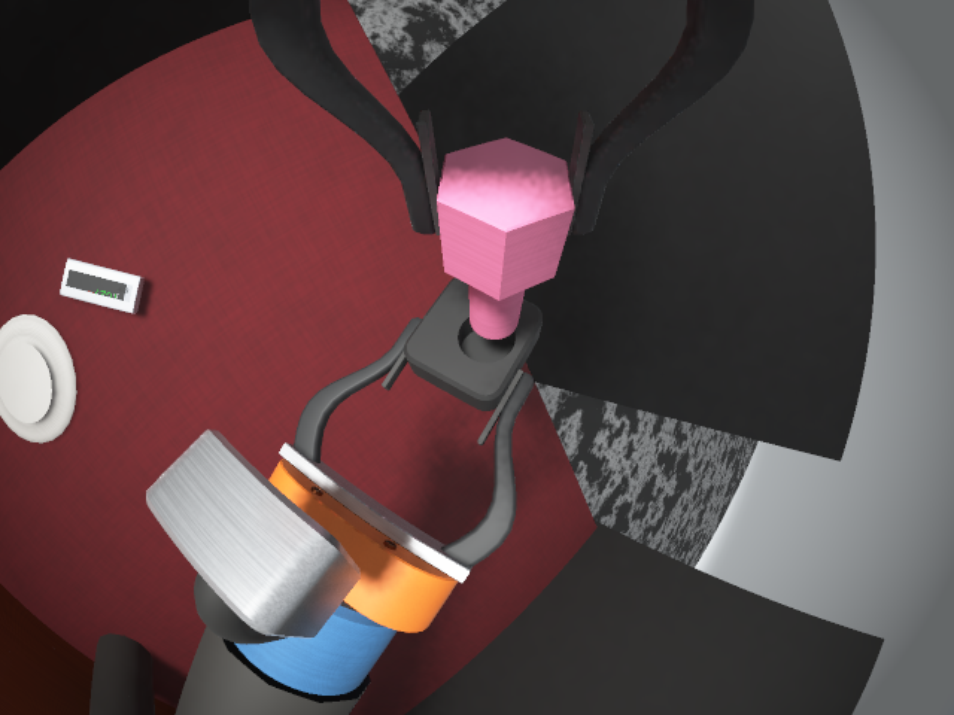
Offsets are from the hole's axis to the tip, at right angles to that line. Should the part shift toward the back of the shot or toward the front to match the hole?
Toward the front
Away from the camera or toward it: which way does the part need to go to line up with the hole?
toward
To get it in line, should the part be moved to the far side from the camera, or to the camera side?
To the camera side, 1 mm.
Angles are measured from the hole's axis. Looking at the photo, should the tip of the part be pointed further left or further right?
It should be pointed further right.
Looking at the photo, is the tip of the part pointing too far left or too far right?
It's pointing too far left.
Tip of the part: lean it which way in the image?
Right
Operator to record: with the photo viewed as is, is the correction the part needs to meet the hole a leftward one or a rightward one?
Leftward
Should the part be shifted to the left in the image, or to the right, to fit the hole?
It should be shifted to the left.
